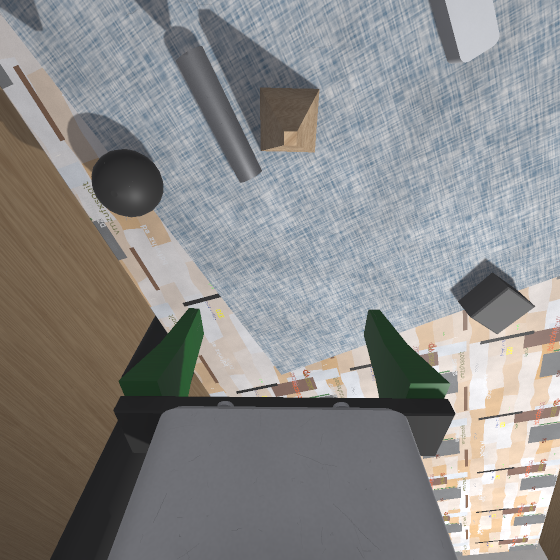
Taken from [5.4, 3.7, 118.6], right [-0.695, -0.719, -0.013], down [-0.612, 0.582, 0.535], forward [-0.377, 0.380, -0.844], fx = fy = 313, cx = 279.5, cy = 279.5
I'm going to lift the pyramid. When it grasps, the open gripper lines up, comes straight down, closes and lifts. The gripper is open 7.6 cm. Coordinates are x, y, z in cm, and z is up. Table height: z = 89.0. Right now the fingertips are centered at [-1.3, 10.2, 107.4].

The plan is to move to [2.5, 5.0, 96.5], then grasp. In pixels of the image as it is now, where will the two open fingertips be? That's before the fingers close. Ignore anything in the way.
[242, 137] and [360, 137]

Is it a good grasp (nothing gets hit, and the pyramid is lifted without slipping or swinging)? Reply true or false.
true
